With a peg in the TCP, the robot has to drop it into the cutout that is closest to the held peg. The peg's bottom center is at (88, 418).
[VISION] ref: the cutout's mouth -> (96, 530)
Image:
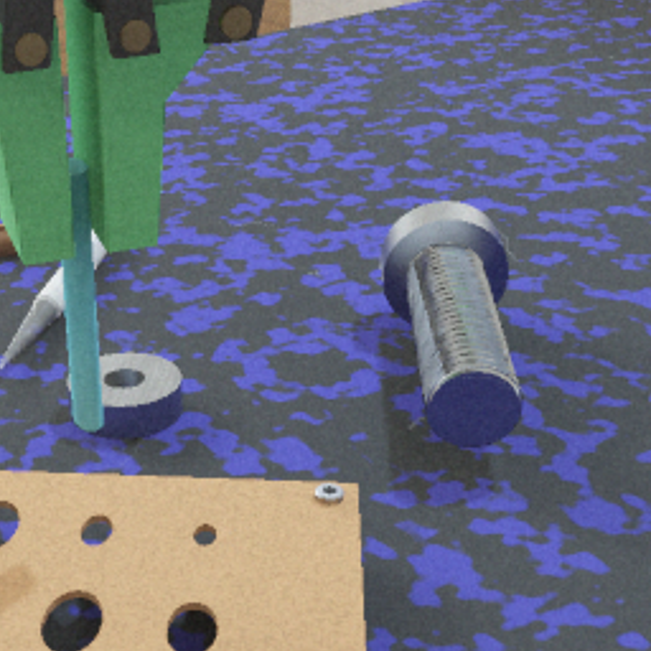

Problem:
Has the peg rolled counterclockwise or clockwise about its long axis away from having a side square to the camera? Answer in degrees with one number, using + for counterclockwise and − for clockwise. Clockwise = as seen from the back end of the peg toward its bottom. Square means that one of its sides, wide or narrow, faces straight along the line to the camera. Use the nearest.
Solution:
11
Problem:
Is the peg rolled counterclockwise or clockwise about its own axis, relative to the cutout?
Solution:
counterclockwise
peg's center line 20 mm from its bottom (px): (81, 317)
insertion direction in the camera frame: [0.08, 0.86, 0.50]
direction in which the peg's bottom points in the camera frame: [0.08, 0.86, 0.50]
